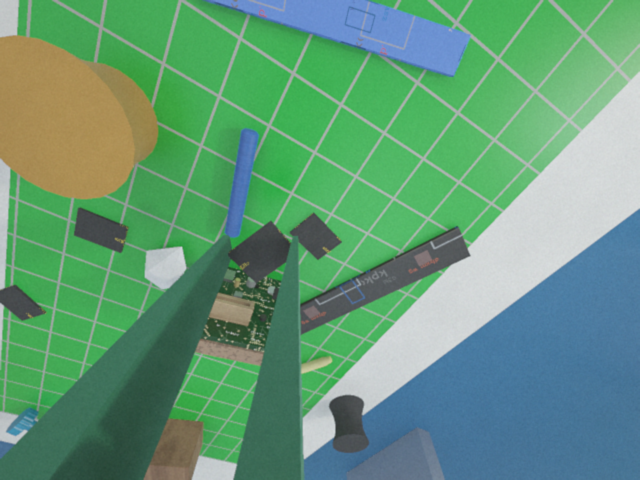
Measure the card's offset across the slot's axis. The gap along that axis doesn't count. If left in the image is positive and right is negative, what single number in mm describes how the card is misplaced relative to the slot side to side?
-1.5 mm

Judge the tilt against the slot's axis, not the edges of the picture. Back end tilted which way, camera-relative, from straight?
Away from the camera.

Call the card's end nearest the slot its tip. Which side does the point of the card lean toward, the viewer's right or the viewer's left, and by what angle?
The viewer's left, 33.4°

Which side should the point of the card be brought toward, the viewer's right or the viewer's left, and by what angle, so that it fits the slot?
The viewer's right, 33.4°

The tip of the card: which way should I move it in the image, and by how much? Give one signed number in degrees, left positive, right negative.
-33.4°
